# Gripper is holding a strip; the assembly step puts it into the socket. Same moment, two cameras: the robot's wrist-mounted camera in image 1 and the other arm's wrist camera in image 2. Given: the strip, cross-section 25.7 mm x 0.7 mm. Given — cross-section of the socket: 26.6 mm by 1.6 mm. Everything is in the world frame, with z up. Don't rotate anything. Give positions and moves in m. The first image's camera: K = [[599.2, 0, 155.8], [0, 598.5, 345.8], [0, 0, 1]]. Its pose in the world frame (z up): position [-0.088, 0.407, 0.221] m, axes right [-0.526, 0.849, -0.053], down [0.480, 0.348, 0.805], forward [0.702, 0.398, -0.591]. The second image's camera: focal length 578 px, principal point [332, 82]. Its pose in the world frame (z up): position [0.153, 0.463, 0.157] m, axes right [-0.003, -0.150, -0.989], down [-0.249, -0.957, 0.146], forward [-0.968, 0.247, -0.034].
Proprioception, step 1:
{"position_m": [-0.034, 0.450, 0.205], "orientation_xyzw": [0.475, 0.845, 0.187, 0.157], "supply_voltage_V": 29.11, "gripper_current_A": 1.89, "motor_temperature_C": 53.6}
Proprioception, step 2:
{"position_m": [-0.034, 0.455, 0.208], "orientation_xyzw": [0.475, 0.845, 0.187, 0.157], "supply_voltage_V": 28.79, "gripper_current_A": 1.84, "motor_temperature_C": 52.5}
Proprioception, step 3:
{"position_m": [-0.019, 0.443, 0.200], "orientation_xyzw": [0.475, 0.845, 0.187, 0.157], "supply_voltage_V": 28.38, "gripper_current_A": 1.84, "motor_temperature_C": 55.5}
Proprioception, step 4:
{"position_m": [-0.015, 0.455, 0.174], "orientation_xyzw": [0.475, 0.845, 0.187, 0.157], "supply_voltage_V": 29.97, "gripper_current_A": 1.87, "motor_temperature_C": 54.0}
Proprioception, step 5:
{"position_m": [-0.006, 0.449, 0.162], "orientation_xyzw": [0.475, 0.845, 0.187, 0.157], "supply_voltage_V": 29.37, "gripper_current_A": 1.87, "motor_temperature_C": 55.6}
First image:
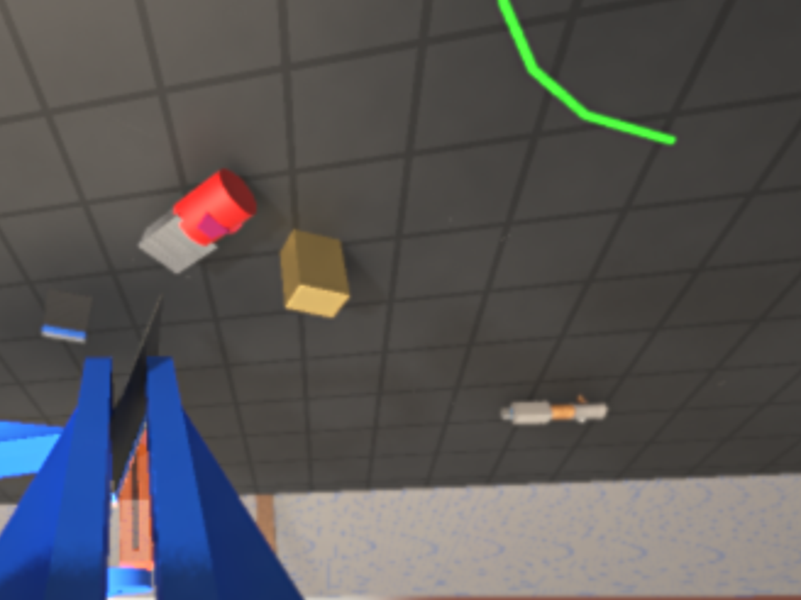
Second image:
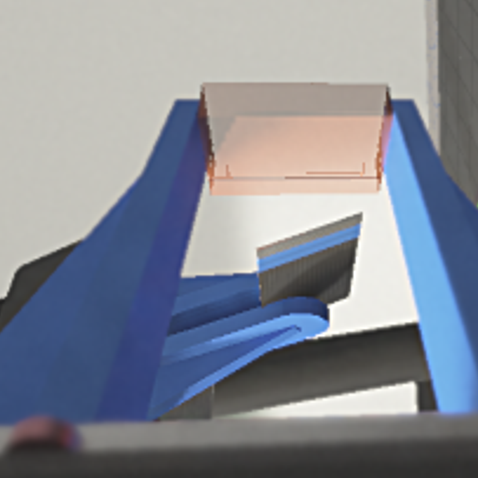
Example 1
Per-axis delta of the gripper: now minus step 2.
[0.028, -0.006, -0.046]
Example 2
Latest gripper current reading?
1.87 A
